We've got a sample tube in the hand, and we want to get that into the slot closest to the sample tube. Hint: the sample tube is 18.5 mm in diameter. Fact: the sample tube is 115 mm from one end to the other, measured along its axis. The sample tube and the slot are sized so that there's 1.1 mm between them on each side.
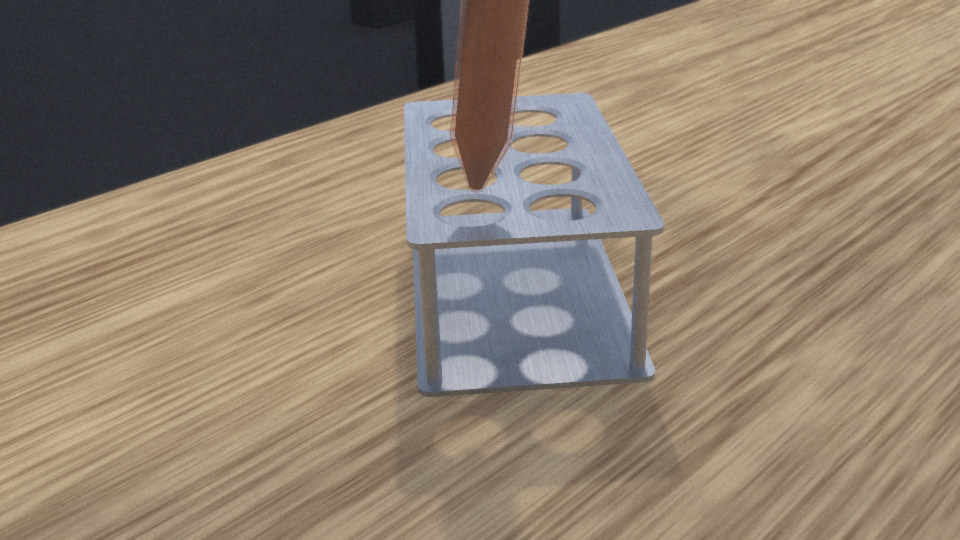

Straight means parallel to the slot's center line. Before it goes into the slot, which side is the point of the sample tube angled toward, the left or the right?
It's angled toward the left.
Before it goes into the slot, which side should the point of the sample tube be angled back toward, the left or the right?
It should be angled back toward the right.
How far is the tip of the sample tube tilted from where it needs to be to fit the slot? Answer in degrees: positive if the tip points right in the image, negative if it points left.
-7°
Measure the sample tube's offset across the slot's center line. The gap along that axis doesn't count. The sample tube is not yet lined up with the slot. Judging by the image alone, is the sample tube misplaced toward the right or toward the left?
Toward the right
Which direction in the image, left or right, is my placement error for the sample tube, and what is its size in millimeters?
Right, 1.3 mm
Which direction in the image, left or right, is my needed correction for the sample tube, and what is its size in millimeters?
Left, 1.3 mm
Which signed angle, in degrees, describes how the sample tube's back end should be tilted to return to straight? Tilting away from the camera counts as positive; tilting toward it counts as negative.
+3°
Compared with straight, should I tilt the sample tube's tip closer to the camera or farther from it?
Closer to the camera.
